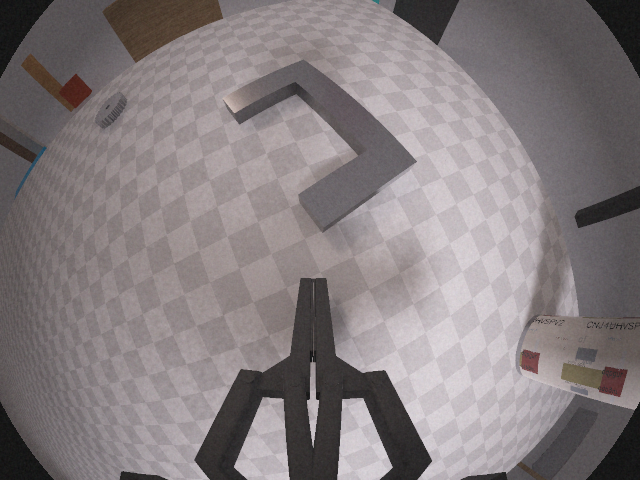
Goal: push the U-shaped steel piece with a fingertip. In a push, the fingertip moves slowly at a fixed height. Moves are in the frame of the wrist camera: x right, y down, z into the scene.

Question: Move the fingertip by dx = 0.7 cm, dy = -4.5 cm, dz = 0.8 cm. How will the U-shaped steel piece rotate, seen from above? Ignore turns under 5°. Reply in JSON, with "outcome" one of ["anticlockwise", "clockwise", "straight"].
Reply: {"outcome": "straight"}

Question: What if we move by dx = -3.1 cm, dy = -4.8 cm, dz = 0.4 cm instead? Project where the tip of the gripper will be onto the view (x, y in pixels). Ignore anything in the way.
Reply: (254, 190)

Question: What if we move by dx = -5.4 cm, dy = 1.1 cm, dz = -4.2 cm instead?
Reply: (167, 329)
